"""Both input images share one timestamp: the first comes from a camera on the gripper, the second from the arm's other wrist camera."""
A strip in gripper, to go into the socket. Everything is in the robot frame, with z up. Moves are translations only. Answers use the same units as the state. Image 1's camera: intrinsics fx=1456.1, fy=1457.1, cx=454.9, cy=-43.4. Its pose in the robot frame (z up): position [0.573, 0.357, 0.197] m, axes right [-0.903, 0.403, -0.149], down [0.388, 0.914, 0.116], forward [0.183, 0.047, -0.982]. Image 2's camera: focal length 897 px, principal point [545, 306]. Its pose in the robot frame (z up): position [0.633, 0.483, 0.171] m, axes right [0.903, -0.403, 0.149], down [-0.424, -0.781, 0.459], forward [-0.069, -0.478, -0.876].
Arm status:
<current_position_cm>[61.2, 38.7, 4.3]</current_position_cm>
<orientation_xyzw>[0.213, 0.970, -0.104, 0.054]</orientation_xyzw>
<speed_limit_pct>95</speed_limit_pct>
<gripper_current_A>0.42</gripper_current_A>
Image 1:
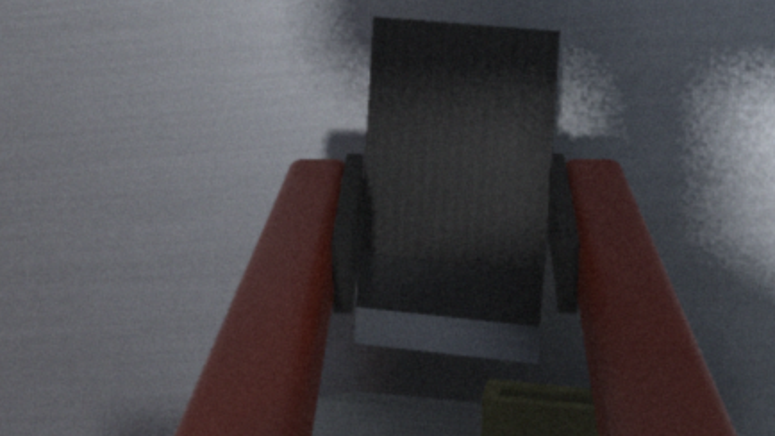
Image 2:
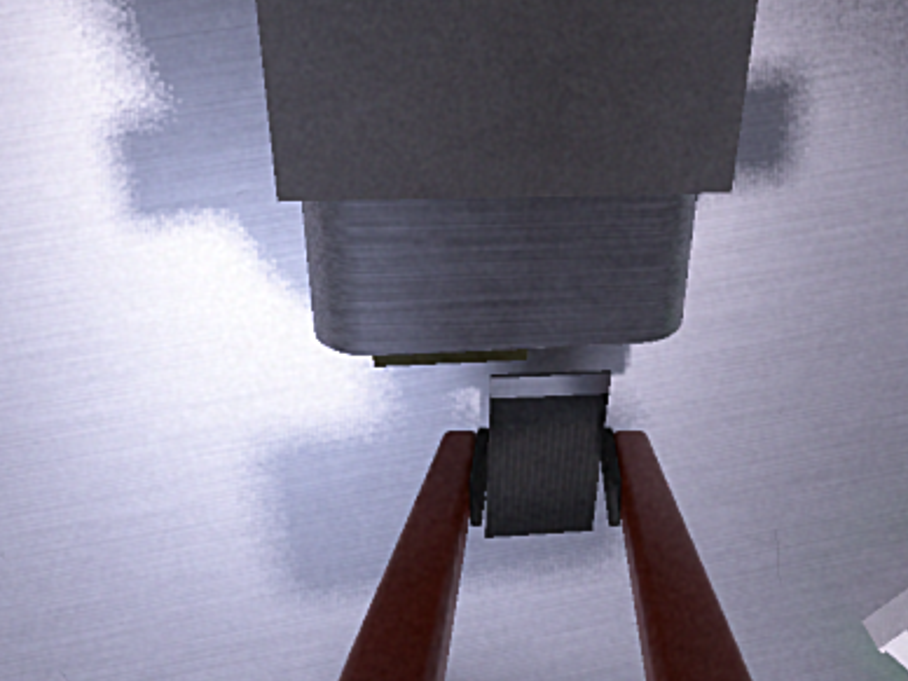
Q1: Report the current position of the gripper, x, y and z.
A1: [61.2, 38.7, 4.3]
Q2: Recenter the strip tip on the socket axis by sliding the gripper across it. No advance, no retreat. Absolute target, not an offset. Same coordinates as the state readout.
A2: [59.7, 39.4, 4.2]
